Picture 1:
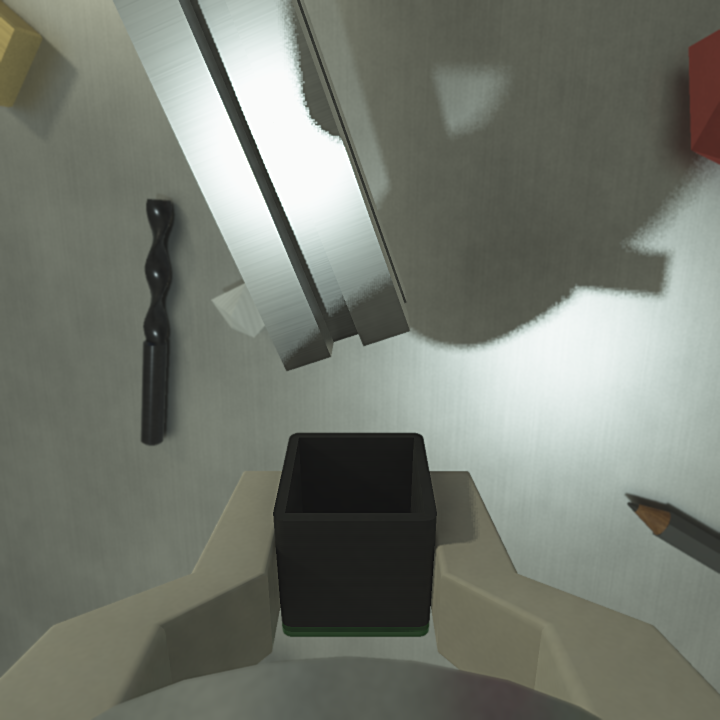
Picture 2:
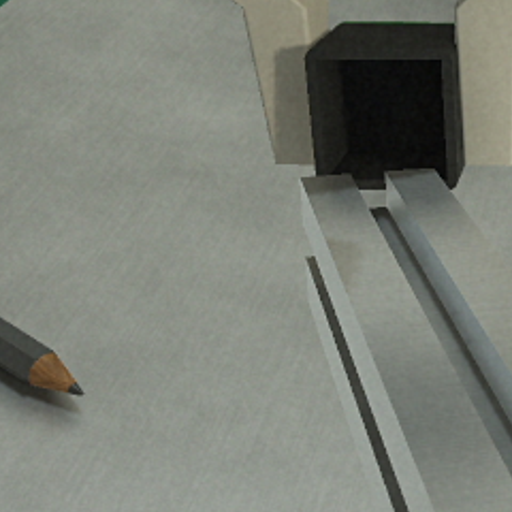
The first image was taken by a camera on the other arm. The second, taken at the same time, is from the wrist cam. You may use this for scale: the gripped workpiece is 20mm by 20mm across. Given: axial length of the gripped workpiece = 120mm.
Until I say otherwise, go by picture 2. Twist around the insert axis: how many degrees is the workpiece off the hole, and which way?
2°, clockwise
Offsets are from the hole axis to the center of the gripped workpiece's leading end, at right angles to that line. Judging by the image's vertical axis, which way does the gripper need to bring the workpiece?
Up
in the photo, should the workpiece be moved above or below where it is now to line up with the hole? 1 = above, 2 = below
1
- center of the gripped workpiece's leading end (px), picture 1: (350, 326)
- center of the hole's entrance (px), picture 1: (355, 471)
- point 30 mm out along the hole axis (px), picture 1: (354, 293)
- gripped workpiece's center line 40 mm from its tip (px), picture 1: (249, 76)
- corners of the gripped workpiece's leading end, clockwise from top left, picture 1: (302, 323), (405, 288), (410, 331), (286, 371)
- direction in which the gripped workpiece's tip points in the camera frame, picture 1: [0.35, 0.85, 0.39]
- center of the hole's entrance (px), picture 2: (382, 121)
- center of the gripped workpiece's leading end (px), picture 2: (370, 235)
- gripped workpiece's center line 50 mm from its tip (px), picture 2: (439, 371)
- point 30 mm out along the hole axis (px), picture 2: (343, 176)
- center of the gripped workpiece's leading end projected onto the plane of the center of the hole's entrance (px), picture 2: (393, 194)
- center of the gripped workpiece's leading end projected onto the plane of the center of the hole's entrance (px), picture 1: (351, 430)
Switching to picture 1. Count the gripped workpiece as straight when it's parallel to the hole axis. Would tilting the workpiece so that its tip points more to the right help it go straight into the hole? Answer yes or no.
no
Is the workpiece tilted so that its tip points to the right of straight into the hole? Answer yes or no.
yes
